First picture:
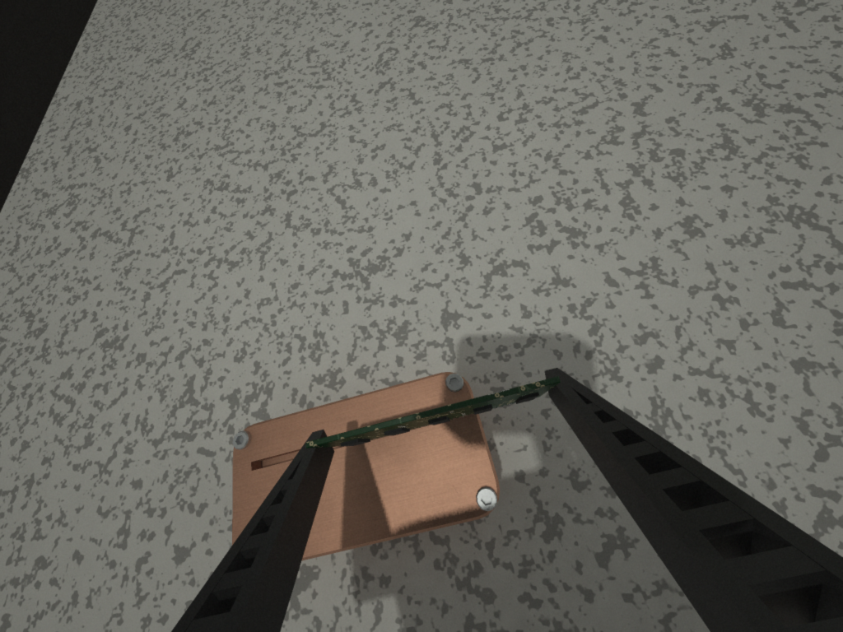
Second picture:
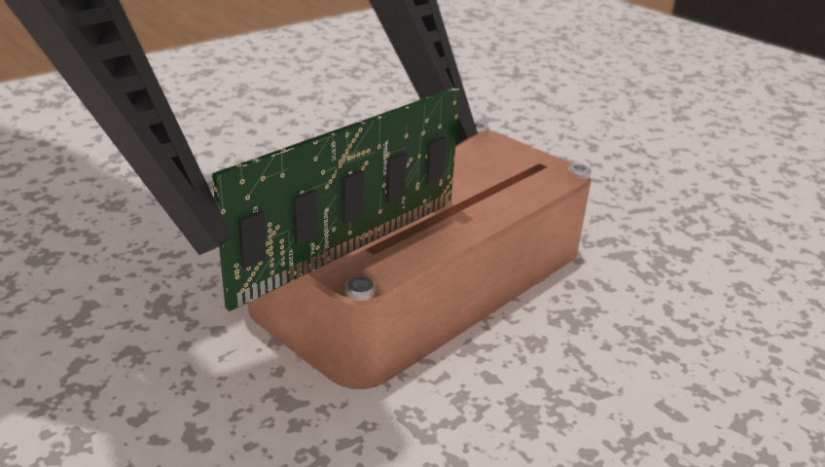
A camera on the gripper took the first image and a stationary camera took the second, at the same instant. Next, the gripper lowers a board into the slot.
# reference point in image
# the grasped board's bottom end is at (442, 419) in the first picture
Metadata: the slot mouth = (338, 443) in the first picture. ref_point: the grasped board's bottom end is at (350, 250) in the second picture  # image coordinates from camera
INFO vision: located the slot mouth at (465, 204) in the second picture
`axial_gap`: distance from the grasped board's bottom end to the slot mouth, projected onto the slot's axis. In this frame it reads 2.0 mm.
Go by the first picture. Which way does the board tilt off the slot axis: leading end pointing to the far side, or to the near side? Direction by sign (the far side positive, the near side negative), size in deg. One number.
0
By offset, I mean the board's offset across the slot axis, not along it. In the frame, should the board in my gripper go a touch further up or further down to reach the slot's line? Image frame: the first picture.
down
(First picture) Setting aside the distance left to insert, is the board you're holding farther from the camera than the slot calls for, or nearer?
Nearer
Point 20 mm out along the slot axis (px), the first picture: (312, 444)
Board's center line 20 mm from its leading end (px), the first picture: (435, 416)
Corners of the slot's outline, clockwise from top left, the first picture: (251, 461), (428, 415), (430, 424), (251, 470)
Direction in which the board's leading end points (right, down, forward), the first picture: [0.17, 0.36, 0.92]
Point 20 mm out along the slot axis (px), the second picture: (471, 138)
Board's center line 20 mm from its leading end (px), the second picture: (351, 177)
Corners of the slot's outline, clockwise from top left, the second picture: (364, 249), (539, 163), (548, 167), (373, 255)
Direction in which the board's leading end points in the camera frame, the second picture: [-0.05, 0.85, 0.53]
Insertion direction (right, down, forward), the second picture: [-0.05, 0.85, 0.53]
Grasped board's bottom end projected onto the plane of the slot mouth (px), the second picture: (350, 257)
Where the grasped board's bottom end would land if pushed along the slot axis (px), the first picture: (443, 420)
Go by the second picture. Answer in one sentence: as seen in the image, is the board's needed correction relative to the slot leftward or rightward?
Its needed correction is rightward.
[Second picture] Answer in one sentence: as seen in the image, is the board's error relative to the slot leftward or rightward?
Its error is leftward.
